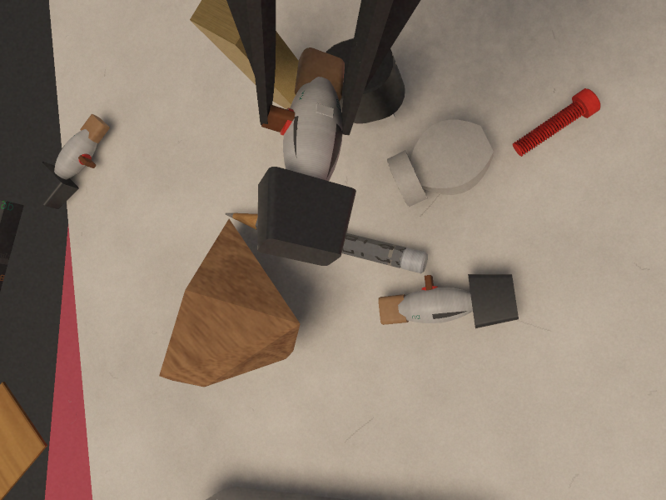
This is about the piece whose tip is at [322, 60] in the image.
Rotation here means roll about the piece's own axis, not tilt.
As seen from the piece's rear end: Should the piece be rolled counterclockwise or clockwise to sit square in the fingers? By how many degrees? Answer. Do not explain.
counterclockwise, 17 deg

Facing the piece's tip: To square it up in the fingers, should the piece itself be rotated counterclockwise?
no

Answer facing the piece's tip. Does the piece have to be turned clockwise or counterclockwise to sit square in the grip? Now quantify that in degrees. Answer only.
clockwise, 17 deg
